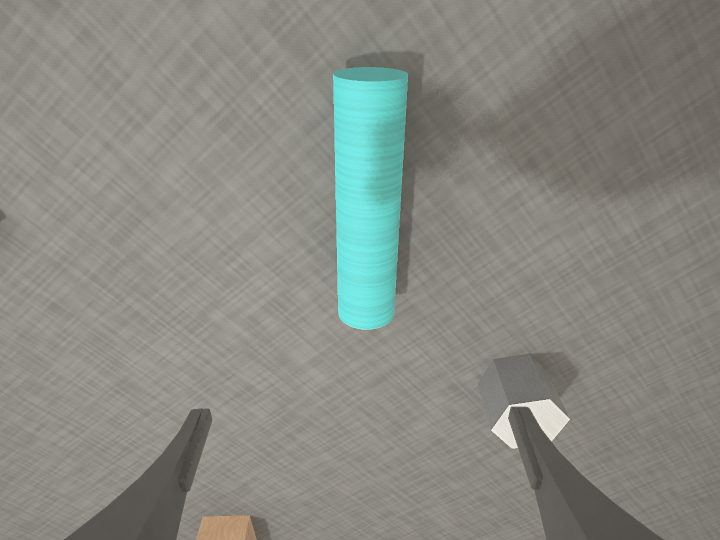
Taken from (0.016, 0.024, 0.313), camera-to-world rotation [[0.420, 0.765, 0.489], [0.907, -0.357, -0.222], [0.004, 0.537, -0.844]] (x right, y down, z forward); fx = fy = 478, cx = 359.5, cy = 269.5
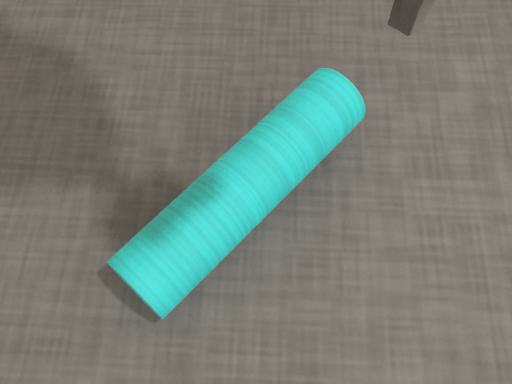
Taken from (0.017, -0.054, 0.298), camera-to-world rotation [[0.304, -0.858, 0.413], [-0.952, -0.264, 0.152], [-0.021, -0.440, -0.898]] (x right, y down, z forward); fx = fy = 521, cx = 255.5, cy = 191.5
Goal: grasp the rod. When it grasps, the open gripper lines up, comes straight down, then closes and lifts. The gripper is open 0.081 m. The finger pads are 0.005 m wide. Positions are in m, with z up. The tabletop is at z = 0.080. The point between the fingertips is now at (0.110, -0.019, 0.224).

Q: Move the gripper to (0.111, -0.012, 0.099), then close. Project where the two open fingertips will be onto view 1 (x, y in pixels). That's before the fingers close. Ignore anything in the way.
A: (289, 210) and (454, 209)

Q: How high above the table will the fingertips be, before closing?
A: 0.019 m

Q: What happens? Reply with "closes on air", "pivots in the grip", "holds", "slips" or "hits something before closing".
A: holds
